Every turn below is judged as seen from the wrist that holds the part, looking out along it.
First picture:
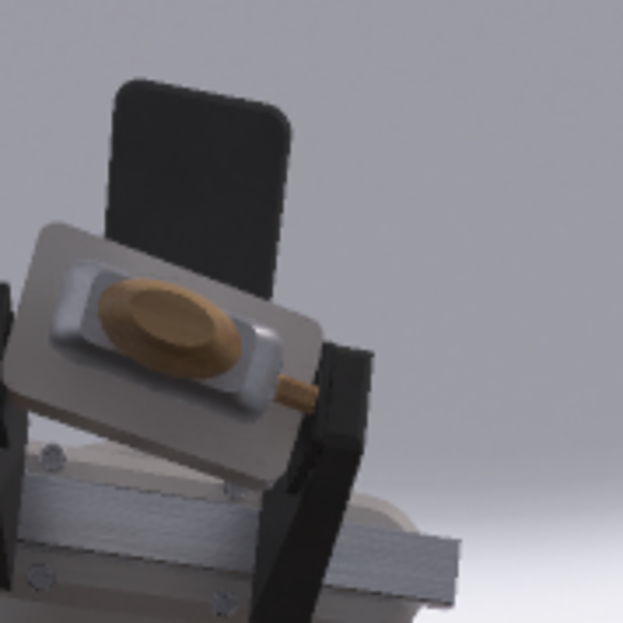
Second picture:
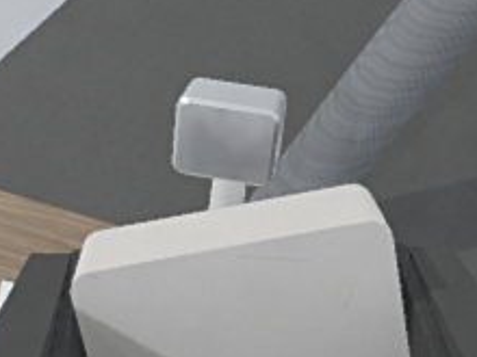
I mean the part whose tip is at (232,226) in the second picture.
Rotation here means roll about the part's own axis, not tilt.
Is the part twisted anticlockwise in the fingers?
Yes
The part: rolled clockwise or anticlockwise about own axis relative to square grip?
Anticlockwise
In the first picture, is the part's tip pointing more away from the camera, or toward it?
Toward
